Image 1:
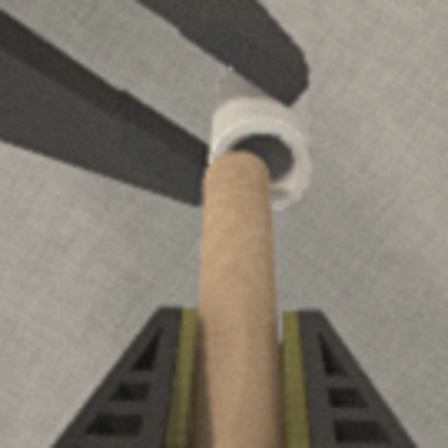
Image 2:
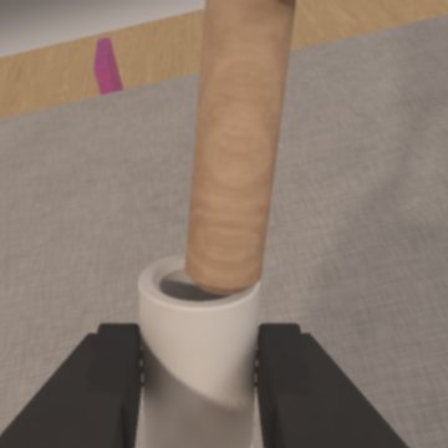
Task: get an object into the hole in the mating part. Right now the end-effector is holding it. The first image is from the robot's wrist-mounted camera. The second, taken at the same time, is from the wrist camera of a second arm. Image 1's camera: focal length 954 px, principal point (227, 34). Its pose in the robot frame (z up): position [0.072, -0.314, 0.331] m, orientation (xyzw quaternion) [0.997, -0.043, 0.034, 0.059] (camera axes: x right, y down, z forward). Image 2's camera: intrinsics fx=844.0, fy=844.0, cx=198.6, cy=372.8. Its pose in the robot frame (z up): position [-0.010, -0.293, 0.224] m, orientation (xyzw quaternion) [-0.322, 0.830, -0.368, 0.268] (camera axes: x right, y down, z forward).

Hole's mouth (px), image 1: (261, 167)
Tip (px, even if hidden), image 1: (237, 173)

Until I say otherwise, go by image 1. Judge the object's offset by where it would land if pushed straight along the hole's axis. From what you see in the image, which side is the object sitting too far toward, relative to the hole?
The left

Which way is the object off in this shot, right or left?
It's off to the left.
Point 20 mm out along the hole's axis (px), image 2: (199, 157)

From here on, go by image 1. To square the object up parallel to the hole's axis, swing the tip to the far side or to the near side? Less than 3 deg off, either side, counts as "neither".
Far side
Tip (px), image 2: (221, 284)
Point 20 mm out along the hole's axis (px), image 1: (263, 219)
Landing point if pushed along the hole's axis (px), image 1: (237, 172)

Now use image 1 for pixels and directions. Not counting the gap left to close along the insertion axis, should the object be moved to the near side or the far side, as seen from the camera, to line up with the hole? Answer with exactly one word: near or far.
near

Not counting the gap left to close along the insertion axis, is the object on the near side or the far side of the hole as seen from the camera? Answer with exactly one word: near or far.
far
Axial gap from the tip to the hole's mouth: 0.6 mm
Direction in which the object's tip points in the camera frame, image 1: [0.01, -0.40, 0.91]
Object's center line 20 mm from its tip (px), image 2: (234, 158)
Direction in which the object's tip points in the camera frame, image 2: [-0.08, 0.86, 0.50]
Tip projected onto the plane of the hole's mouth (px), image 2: (221, 287)
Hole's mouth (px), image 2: (199, 278)
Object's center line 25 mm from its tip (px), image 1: (237, 256)

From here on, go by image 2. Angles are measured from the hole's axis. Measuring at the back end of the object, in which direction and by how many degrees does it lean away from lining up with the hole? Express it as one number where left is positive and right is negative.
-5°
